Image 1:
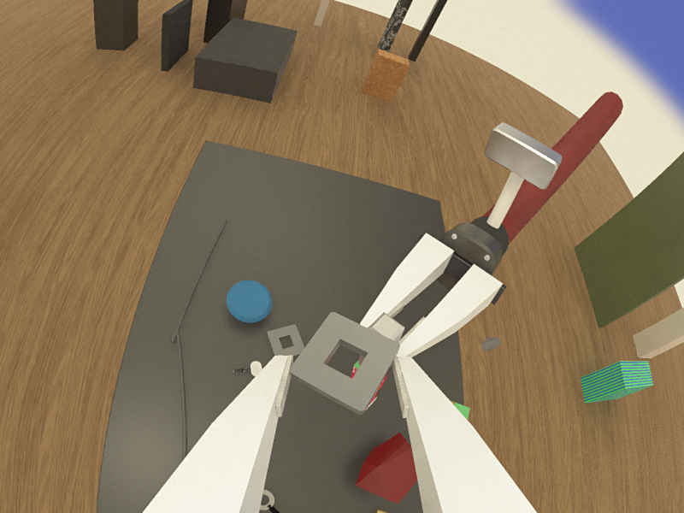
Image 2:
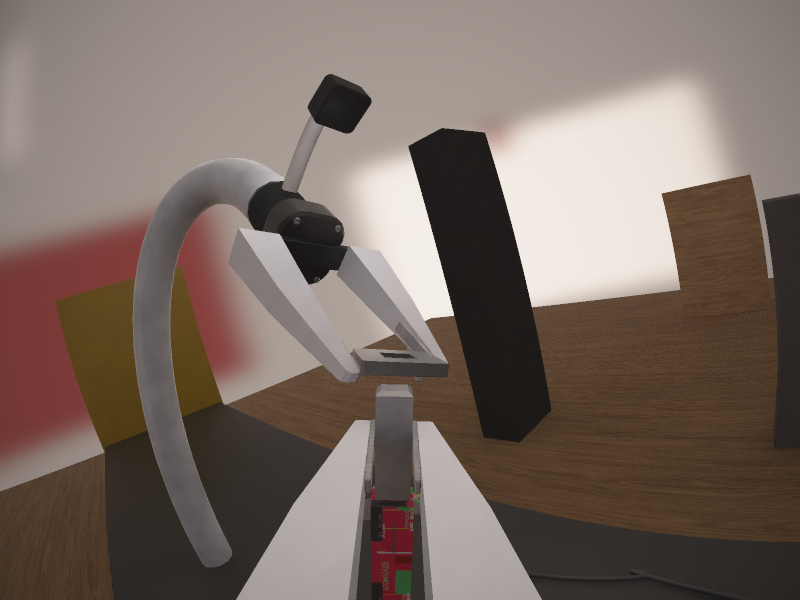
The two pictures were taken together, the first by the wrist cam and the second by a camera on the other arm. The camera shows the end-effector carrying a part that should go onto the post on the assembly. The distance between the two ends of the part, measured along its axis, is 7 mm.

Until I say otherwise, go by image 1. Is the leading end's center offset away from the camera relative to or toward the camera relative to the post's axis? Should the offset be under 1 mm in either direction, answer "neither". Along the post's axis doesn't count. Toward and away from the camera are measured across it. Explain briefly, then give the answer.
Image 1: leading end at (345, 363), post at (386, 326)
Image 2: leading end at (396, 368), post at (394, 387)
Let g be the gap along the axis, d the offset away from image 1's camera, and s the offset to the right in image 1
s ≈ -16.2 mm
In image 1 it looks -25.4 mm out along the axis: 0.52 g + 0.85 d + 0.07 s = -25.4
In image 2 it looks 10.0 mm out along the axis: 0.97 g - 0.21 d - 0.11 s = 10.0
Solving: g = 2.0 mm, d = -29.8 mm
Final answer: toward
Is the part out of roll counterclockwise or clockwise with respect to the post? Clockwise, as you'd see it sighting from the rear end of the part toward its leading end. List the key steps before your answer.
Across its leading end, its midline runs from (311, 345) to (382, 381)
Matched to the post, that would run from (316, 339) to (377, 388)
So it's rolled about 12° counterclockwise
Final answer: counterclockwise
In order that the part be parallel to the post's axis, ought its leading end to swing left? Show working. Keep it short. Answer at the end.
Leading end at (345, 363)
10 mm back along its center line: (346, 355)
If it were straight, that would be at (347, 355)
The difference has a component of 1.2 px left
At about 2.0 px/mm, that's 1.2 / 2.0 = 0.6 mm
Its rear end leans asin(0.6 / 10) = 3° that way, so its leading end points right
Final answer: yes
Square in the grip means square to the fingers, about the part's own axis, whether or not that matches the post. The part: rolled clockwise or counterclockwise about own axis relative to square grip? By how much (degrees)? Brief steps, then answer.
Across its leading end, its midline runs from (311, 345) to (382, 381)
Square in the fingers, that would run from (305, 362) to (386, 363)
So it's rolled about 30° clockwise
Final answer: clockwise, 30°
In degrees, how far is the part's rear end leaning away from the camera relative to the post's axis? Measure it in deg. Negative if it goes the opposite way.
0
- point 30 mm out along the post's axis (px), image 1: (396, 296)
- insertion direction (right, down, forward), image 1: [-0.06, 0.66, 0.75]
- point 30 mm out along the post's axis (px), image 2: (395, 319)
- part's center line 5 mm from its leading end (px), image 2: (397, 358)
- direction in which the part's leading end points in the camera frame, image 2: [-0.08, 1.00, 0.00]
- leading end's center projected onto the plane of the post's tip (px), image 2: (396, 372)
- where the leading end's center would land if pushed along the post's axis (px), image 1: (345, 365)
